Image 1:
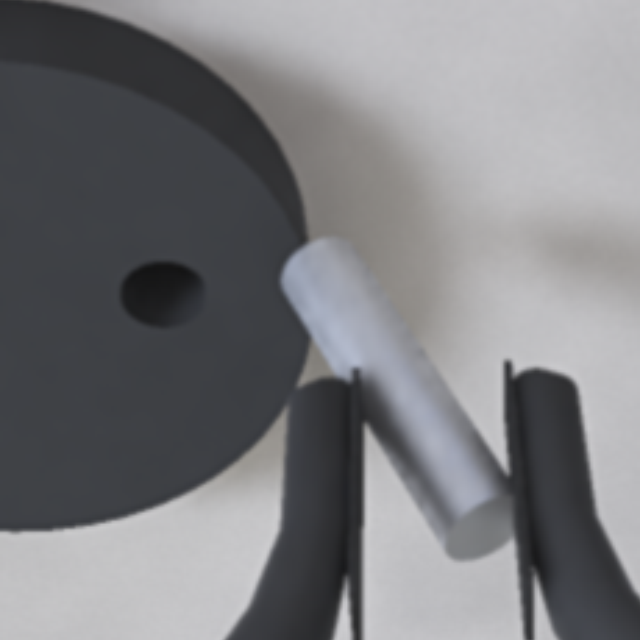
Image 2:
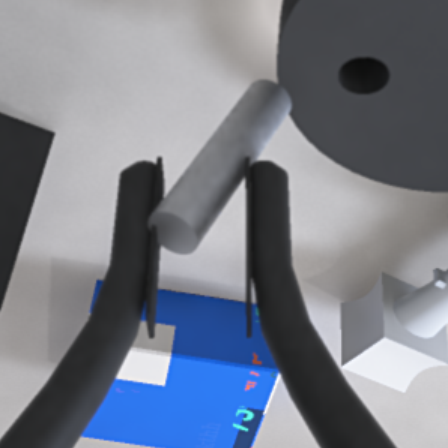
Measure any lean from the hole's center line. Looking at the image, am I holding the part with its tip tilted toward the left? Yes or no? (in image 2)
No
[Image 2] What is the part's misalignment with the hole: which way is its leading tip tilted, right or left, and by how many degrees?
Right, 20 degrees
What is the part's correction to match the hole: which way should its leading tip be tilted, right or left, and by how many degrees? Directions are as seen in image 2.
Left, 20 degrees
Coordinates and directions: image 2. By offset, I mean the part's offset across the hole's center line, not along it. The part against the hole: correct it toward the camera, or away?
toward the camera
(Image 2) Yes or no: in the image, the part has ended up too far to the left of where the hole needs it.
Yes
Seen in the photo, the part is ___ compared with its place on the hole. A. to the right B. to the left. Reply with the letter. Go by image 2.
B
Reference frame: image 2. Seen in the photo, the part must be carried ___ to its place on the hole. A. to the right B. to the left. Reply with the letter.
A
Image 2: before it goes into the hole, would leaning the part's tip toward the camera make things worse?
no
